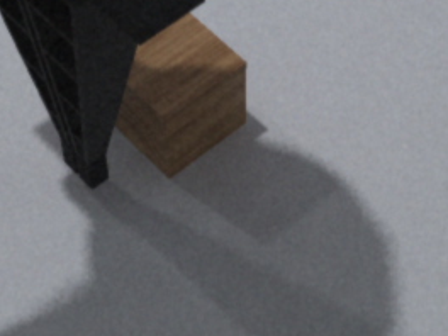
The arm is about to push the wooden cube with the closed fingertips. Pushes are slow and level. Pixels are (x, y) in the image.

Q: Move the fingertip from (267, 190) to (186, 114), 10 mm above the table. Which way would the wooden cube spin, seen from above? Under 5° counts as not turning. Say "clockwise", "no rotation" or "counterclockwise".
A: no rotation
